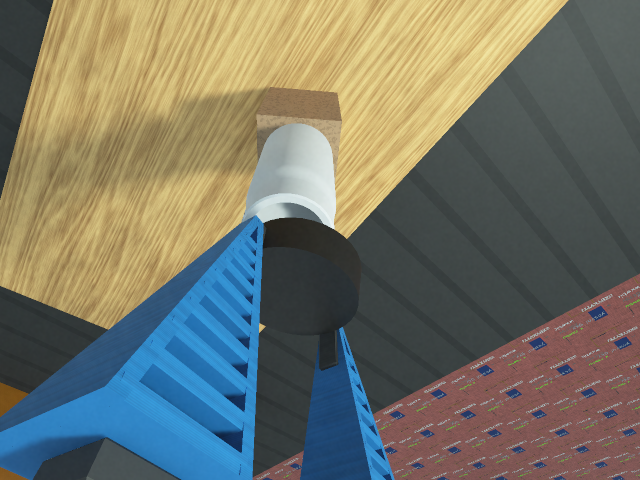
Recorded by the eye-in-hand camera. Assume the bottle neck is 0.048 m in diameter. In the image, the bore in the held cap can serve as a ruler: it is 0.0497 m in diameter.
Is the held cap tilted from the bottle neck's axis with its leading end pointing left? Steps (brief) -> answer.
Leading end at (300, 265)
10 mm back along its center line: (296, 282)
If it were straight, that would be at (299, 280)
The difference has a component of 3.2 px left
At about 2.42 px/mm, that's 3.2 / 2.42 = 1.3 mm
Its tail end leans asin(1.3 / 10) = 7° that way, so its leading end points right
So: no
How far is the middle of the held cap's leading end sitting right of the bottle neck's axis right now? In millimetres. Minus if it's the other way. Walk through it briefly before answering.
Leading end at (300, 265), bottle neck at (287, 236)
Gap along the axis ≈ 28.8 mm
Pushed straight on, it lands at (303, 229)
Its miss has a component of 14.9 px right
Scale that way ≈ 1.99 px/mm
Offset = 14.9 / 1.99 = 7.5 mm
So: +7.5
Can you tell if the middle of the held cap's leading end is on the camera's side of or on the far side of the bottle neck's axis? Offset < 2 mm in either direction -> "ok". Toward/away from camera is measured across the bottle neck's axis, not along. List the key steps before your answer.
Leading end at (300, 265), bottle neck at (287, 236)
Gap along the axis ≈ 28.8 mm
Pushed straight on, it lands at (303, 229)
Its miss has a component of 8.6 px towards the camera
Scale that way ≈ 1.66 px/mm
Offset = 8.6 / 1.66 = 5.2 mm
So: camera's side
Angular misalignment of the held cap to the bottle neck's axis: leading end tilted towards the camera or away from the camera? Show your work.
Leading end at (300, 265)
10 mm back along its center line: (296, 282)
If it were straight, that would be at (299, 280)
The difference has a component of 2.5 px away from the camera
At about 1.84 px/mm, that's 2.5 / 1.84 = 1.4 mm
Its tail end leans asin(1.4 / 10) = 8° that way, so its leading end points towards the camera
So: towards
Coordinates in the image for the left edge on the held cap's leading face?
(241, 253)
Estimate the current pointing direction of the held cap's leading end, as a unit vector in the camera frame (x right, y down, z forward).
[0.15, -0.65, 0.74]
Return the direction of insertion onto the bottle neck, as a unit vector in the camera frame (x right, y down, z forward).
[0.00, -0.56, 0.83]
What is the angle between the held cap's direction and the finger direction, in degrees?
11
